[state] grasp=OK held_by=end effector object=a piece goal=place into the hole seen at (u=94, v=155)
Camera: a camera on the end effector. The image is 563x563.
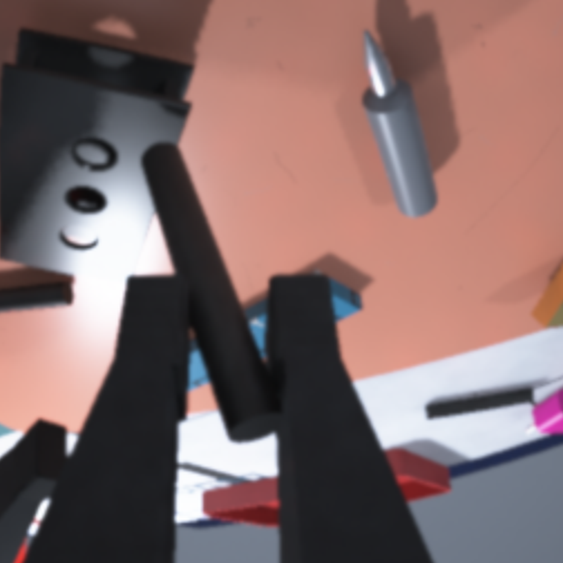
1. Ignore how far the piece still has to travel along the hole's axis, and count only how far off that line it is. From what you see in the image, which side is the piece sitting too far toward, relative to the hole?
The right
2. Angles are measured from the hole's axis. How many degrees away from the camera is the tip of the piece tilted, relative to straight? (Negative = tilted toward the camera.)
10°
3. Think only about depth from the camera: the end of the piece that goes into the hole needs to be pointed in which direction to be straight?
Toward the camera
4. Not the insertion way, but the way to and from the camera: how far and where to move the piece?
8.0 mm farther from the camera
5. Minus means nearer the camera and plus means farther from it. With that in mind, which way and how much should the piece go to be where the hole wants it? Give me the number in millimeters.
+8.0 mm
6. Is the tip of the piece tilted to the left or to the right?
The tip is tilted to the left.
